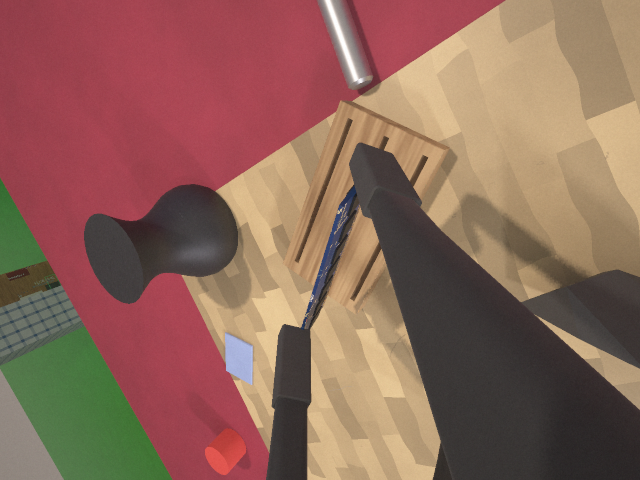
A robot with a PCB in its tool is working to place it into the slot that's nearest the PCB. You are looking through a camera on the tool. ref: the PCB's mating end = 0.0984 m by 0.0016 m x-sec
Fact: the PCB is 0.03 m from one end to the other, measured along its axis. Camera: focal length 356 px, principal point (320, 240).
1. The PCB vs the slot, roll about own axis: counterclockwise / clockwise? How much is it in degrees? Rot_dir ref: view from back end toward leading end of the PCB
1° clockwise
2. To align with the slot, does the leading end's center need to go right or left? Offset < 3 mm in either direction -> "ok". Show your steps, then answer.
Leading end at (343, 248), slot at (384, 236)
Gap along the axis ≈ 41.2 mm
Pushed straight in, it lands at (375, 226)
Its miss has a component of 9.5 px left
Scale that way ≈ 1.67 px/mm
Offset = 9.5 / 1.67 = 5.7 mm
Answer: right
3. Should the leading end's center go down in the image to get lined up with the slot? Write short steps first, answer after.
Leading end at (343, 248), slot at (384, 236)
Gap along the axis ≈ 41.2 mm
Pushed straight in, it lands at (375, 226)
Its miss has a component of 8.9 px up in the image
Scale that way ≈ 1.66 px/mm
Offset = 8.9 / 1.66 = 5.4 mm
Answer: yes
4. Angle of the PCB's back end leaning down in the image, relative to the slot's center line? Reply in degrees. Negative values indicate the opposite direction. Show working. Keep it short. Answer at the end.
Leading end at (343, 248)
30 mm back along its center line: (314, 291)
If it were straight, that would be at (310, 271)
The difference has a component of 20.9 px down in the image
At about 2.16 px/mm, that's 20.9 / 2.16 = 9.7 mm
Its back end leans asin(9.7 / 30) = 19° that way, so its leading end points up in the image
Answer: 19
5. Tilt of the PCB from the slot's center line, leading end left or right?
left
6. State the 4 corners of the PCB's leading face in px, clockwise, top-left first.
(370, 169), (373, 170), (325, 302), (322, 301)
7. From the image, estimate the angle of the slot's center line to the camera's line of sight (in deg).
27
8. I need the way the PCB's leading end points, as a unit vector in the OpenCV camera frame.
[0.45, -0.59, 0.67]
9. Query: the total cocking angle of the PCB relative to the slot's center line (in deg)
19
